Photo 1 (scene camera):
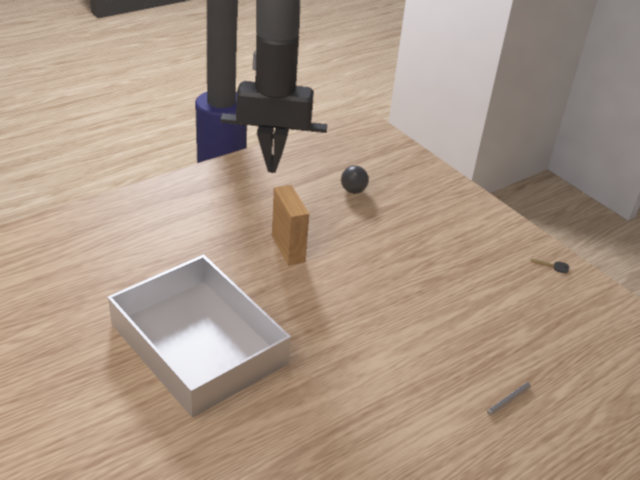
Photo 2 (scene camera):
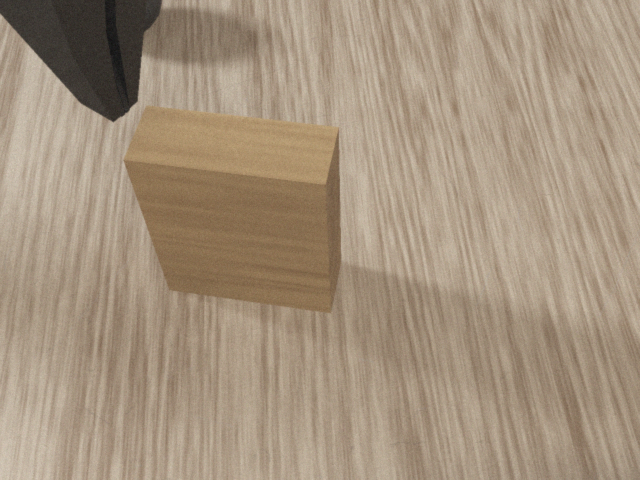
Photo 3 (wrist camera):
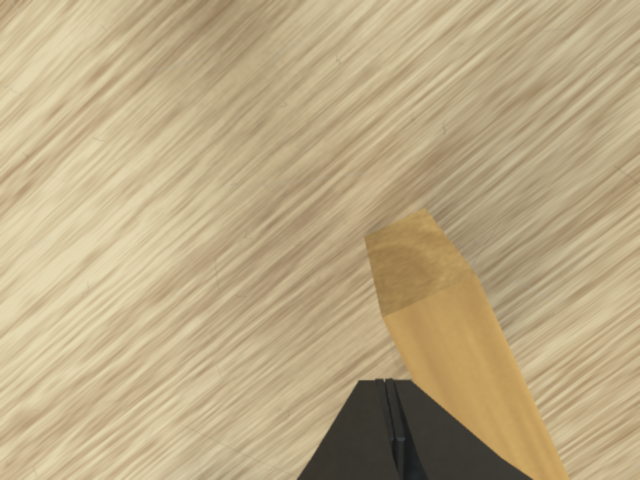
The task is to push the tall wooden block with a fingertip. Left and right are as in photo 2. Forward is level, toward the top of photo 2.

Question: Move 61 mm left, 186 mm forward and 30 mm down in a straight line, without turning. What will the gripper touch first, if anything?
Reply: Nothing
